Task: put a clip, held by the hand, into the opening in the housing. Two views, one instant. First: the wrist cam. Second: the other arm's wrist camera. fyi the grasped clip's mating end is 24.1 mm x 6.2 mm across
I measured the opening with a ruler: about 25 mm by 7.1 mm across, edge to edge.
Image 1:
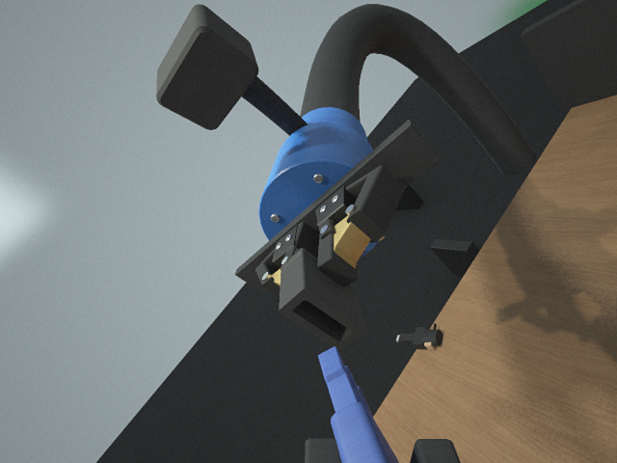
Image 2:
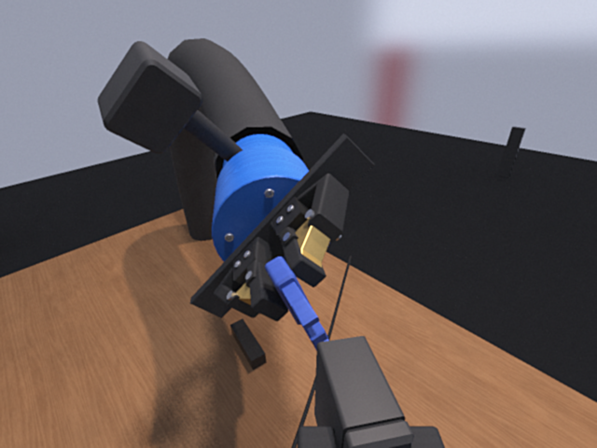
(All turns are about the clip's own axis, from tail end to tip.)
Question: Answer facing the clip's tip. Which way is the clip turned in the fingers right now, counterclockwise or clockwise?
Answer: Clockwise
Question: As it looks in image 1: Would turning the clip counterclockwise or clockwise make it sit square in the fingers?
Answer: Clockwise
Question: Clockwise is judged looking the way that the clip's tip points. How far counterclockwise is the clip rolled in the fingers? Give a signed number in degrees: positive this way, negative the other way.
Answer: 26
